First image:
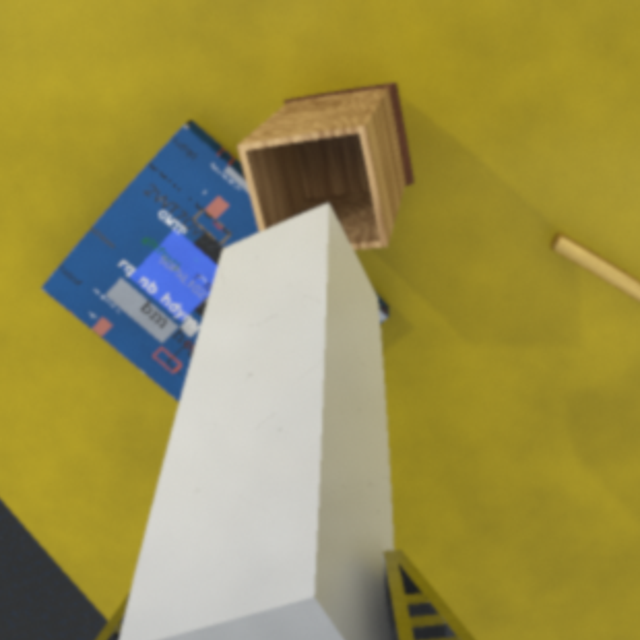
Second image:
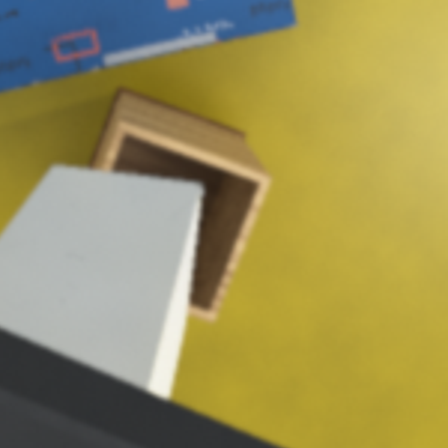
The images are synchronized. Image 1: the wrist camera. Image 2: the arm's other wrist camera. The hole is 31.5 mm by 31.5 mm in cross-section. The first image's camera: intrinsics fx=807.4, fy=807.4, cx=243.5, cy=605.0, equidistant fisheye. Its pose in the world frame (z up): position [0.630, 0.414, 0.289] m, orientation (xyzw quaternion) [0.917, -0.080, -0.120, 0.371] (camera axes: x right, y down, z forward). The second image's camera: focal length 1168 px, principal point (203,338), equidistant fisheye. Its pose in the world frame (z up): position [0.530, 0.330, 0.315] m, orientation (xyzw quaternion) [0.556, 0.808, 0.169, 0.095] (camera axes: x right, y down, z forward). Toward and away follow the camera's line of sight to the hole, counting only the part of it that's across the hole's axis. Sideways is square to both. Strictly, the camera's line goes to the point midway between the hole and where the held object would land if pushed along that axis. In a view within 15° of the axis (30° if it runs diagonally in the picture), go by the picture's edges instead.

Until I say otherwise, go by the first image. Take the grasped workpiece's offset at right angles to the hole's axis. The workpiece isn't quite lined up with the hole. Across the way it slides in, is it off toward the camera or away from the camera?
away
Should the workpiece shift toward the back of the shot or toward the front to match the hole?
Toward the front
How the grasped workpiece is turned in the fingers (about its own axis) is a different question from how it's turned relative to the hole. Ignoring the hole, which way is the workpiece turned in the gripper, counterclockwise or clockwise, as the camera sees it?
It's turned counterclockwise in the gripper.
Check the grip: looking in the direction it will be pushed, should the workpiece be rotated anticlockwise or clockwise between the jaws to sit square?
It should be rotated clockwise between the jaws.
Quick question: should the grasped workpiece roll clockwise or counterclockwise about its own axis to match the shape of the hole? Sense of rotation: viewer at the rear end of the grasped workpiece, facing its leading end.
clockwise
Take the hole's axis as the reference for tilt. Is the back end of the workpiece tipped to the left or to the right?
right
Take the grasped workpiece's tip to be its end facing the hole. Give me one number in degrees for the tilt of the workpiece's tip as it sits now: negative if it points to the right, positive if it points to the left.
+9.2°
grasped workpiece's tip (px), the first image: (301,272)
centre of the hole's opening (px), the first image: (313,194)
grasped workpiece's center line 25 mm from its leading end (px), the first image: (297,322)
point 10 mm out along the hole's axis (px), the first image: (306,205)
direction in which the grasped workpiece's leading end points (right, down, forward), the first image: [0.10, -0.76, 0.64]
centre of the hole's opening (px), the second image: (167,224)
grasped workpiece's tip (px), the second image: (120,245)
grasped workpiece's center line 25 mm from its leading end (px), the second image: (100,291)
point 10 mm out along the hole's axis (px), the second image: (169,234)
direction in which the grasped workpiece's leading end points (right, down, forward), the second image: [0.07, -0.39, 0.92]
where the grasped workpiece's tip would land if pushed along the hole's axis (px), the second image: (120,210)
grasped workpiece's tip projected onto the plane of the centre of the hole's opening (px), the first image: (323,229)
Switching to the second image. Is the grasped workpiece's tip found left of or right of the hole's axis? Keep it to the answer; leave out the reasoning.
left
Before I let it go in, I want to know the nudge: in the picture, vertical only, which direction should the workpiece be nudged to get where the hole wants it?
Down
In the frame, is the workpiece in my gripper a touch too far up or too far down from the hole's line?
up
